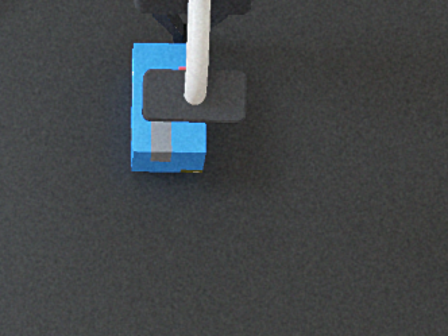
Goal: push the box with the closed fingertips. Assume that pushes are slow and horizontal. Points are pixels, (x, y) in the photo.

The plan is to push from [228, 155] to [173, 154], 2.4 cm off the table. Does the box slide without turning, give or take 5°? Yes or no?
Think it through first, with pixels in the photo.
In the photo, it goes mostly left.
The center of mass is at [167, 107].
The push's line passes below the center of mass.
Pushing left, below the center of mass, turns it clockwise.
Answer: No
